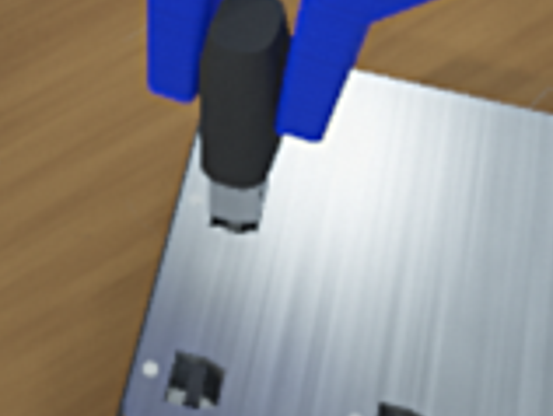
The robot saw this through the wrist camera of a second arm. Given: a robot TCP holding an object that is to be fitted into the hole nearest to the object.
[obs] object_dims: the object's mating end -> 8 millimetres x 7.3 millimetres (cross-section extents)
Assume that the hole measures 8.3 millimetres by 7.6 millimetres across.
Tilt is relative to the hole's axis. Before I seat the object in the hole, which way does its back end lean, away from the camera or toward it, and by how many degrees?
Away from the camera, by 2 degrees.

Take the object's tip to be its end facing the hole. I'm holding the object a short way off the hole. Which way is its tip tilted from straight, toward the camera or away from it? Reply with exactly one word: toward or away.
toward

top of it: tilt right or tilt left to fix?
right
